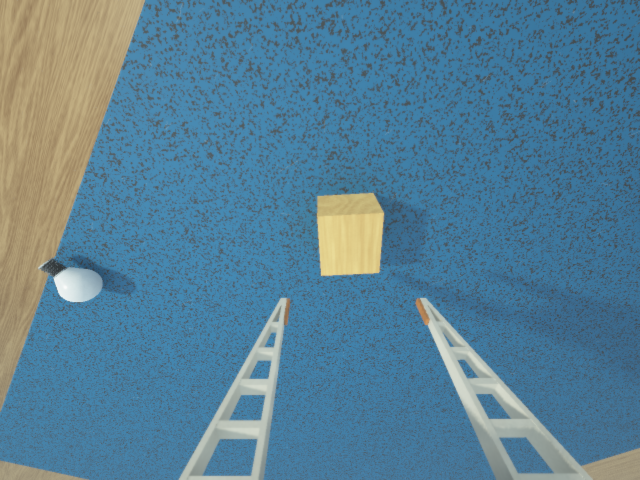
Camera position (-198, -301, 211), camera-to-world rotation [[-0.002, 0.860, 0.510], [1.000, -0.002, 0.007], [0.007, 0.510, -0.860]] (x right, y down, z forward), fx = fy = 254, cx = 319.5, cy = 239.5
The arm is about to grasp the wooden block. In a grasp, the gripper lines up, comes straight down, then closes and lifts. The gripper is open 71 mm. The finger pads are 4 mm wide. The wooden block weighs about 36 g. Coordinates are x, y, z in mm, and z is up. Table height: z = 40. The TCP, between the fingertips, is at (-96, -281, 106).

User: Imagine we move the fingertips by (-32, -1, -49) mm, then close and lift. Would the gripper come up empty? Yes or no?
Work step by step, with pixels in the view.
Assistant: Open fingertips: (293, 212) and (399, 212)
Their height above the table: 17 mm
Way in: clear.
The fingers overlap it by 17 mm from their tips.
Width at the pads: 39 mm
Once gripped, the pads press on it head-on.
Weight: about 36 g
Center of mass: (347, 233), 16 mm horizontally from the middle of where it's gripped
The pads can hold that.
Answer: No
